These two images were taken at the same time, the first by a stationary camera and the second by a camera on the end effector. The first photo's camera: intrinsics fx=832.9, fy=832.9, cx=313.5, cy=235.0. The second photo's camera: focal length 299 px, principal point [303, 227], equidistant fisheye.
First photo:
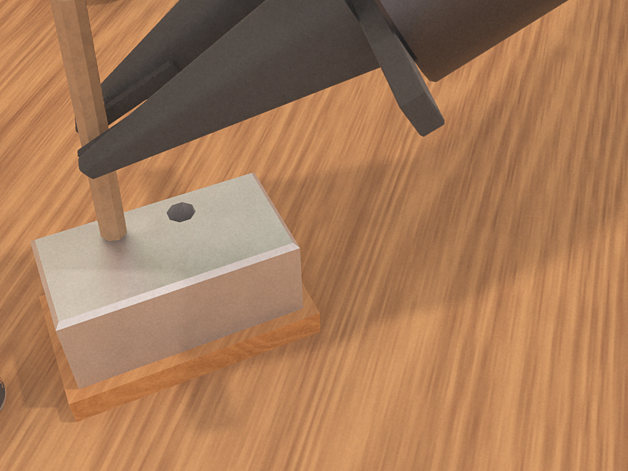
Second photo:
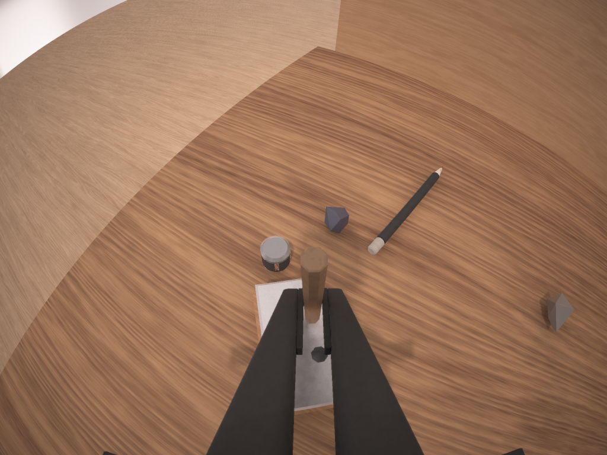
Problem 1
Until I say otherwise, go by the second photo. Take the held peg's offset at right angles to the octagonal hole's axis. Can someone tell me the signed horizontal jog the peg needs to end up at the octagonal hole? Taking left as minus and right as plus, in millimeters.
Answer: +3.8 mm
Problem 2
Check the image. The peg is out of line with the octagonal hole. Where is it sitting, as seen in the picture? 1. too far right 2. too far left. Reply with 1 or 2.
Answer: 2
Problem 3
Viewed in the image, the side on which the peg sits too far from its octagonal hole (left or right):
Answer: Left
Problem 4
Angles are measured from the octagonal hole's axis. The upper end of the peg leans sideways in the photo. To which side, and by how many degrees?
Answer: Left, 3.7°
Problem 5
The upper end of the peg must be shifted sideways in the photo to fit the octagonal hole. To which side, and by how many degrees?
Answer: Right, 3.7°
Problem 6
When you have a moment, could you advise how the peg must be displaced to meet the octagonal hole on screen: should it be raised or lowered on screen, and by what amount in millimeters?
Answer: Lowered, 21.6 mm
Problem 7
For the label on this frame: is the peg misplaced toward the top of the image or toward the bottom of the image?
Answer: Top
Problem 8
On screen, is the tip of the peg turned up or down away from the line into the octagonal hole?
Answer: up
